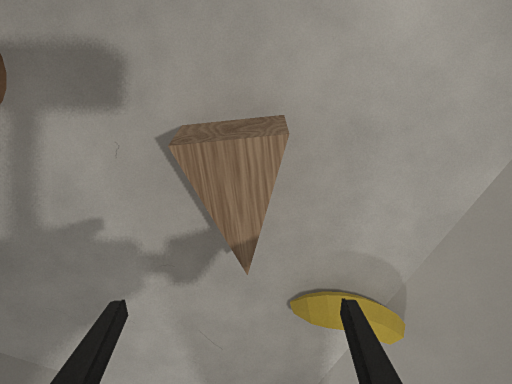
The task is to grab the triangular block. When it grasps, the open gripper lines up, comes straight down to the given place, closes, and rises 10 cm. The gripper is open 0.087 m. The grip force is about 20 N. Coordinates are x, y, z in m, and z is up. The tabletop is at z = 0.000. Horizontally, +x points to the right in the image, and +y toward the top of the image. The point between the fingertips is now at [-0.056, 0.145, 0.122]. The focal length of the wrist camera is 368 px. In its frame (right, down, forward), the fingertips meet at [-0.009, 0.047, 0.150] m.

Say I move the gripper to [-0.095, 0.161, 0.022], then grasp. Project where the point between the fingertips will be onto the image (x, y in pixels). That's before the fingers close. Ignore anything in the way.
[179, 172]

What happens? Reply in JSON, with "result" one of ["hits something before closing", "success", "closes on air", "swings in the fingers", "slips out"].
{"result": "hits something before closing"}
